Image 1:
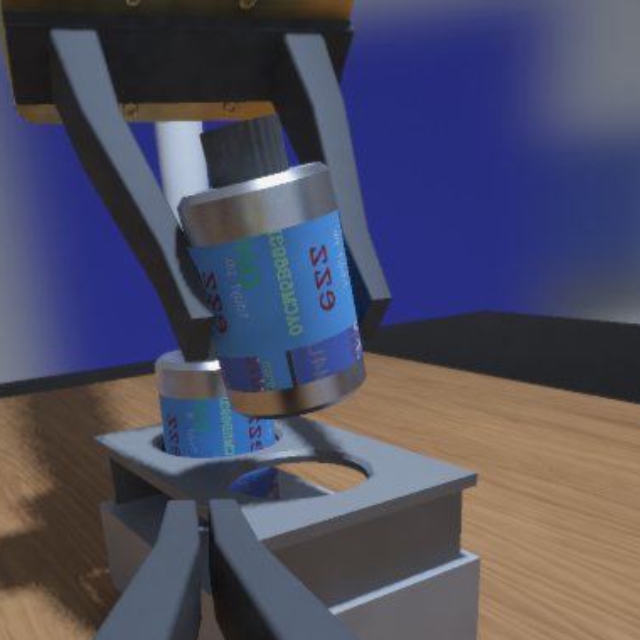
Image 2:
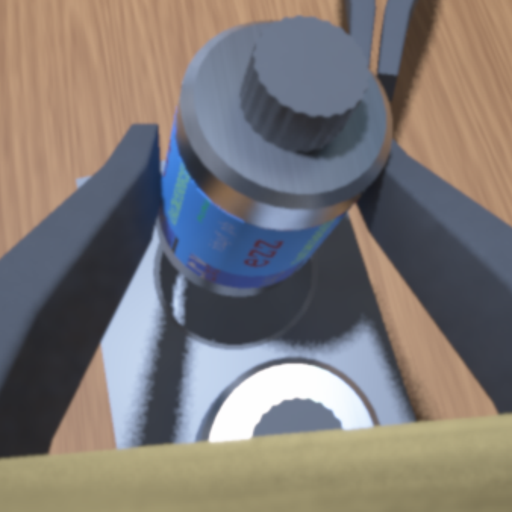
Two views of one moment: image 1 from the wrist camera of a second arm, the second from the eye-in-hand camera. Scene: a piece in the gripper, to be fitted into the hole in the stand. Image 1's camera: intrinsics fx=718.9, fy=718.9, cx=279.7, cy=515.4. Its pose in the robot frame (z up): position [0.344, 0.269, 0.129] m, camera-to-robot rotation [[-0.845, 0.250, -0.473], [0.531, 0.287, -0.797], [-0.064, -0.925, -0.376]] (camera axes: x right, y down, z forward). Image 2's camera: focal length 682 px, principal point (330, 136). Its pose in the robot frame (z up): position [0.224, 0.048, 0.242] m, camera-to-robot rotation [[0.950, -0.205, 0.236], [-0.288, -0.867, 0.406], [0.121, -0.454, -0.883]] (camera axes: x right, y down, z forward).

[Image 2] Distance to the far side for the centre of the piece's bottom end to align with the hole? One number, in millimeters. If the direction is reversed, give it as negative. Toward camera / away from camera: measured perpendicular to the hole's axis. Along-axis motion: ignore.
-4.3
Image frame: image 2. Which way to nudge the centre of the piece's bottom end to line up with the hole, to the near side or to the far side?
near side
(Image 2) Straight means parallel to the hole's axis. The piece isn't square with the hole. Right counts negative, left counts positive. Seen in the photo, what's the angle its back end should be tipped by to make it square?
10.2°
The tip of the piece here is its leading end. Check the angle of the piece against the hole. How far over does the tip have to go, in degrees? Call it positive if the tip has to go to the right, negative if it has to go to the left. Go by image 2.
+10.2°
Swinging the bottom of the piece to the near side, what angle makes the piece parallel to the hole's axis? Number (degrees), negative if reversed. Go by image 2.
-1.4
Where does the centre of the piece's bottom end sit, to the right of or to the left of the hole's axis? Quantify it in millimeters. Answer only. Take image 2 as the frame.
left, 0.2 mm
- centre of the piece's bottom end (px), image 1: (298, 395)
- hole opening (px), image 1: (297, 472)
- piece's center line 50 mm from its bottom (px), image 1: (255, 203)
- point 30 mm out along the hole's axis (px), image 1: (291, 369)
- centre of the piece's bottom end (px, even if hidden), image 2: (236, 219)
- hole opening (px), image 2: (237, 265)
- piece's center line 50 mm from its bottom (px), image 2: (286, 118)
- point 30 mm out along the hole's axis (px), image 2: (237, 228)
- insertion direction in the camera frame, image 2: [-0.12, 0.45, 0.88]
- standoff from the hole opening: 23.7 mm
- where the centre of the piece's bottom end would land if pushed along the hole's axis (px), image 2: (236, 250)
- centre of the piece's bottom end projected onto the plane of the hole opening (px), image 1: (303, 476)
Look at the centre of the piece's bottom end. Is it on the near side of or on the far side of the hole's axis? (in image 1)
near side
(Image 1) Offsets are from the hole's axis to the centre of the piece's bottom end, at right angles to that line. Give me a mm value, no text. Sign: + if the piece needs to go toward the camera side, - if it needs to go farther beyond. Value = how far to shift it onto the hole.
-4.0
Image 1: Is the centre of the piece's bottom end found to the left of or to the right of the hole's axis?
right
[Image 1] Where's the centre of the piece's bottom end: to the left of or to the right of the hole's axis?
right
